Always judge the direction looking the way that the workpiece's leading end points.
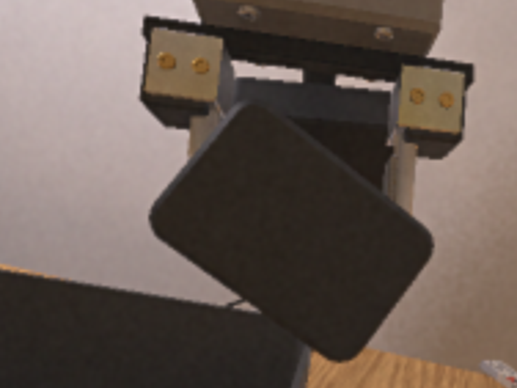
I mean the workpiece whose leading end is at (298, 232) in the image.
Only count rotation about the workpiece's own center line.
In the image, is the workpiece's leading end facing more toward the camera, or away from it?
Toward

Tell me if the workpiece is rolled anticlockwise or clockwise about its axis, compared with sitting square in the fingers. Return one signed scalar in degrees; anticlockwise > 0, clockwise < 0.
32
